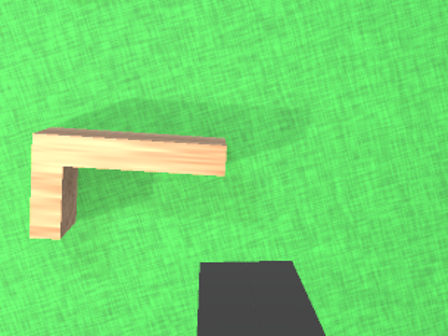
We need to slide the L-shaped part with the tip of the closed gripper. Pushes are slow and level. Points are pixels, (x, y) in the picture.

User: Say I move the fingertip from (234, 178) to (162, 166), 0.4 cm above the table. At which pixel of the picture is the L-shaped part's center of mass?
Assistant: (111, 163)

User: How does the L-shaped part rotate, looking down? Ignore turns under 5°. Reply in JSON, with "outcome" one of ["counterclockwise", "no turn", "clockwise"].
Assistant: {"outcome": "no turn"}
